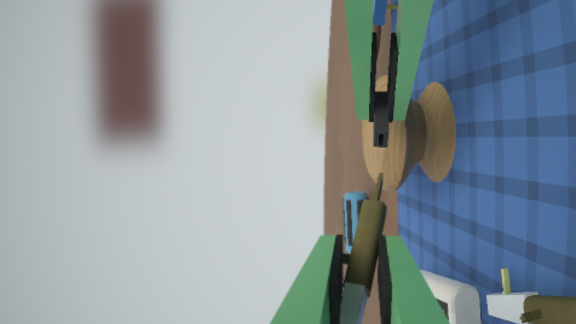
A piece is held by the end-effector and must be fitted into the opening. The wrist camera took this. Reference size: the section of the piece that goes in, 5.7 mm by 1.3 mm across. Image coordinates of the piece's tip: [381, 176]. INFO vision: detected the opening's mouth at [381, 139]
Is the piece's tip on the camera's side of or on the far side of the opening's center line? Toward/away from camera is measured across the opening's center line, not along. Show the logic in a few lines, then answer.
Tip at [381, 176], opening at [381, 139]
Gap along the axis ≈ 20.1 mm
Pushed straight in, it lands at [380, 134]
Its miss has a component of 5.6 px towards the camera
Scale that way ≈ 1.72 px/mm
Offset = 5.6 / 1.72 = 3.3 mm
So: Camera's side
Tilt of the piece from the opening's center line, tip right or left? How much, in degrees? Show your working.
Tip at [381, 176]
50 mm back along its center line: [352, 311]
If it were straight, that would be at [384, 314]
The difference has a component of 32.5 px left
At about 3.44 px/mm, that's 32.5 / 3.44 = 9.4 mm
Its rear end leans asin(9.4 / 50) = 11° that way, so its tip points right
So: Right, 11 deg
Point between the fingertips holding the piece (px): [360, 257]
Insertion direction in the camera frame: [-0.03, -0.78, 0.62]
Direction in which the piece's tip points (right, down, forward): [0.16, -0.77, 0.62]
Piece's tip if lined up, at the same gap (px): [381, 181]
